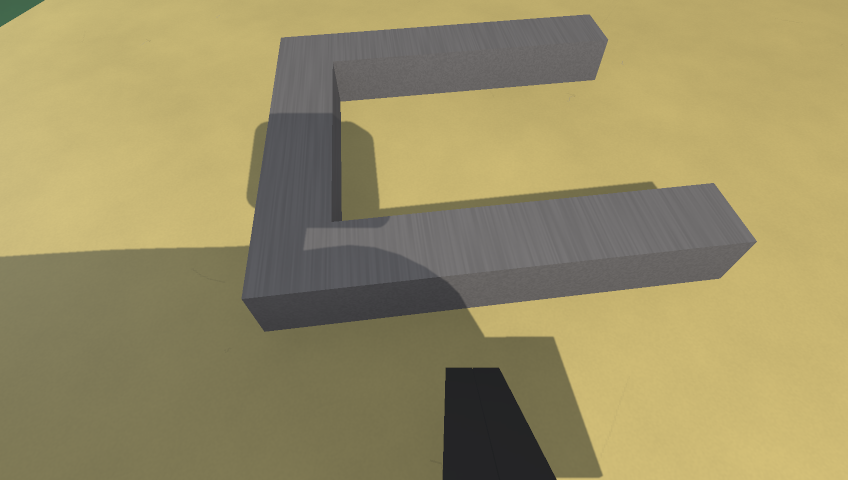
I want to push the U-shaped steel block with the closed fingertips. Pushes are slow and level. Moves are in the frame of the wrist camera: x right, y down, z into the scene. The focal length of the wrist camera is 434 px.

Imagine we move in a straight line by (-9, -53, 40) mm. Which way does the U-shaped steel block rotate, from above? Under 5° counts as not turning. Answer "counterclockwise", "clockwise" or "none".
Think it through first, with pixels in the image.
The push goes from (471, 388) to (432, 192).
In the image, it goes mostly up.
The center of mass is at (426, 140). Projected to the push's height, it's at (426, 146).
The push's line passes through the center of mass.
Pushing up, through the center of mass, slides it with almost no turn.
Answer: none
